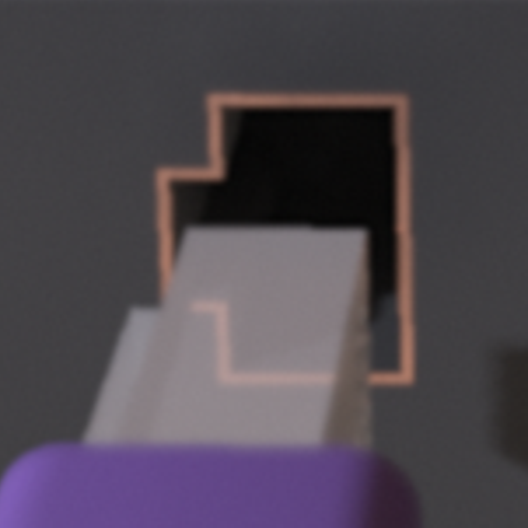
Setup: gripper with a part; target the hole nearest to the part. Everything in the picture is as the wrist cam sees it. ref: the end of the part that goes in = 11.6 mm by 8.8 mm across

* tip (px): (281, 365)
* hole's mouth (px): (312, 240)
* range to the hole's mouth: 11.2 cm
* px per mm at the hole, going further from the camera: 22.0
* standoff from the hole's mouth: 9.1 mm
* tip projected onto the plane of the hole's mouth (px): (310, 240)
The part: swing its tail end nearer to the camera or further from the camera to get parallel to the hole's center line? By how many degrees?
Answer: 0 degrees
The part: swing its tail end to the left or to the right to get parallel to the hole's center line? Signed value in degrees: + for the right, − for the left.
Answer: 0
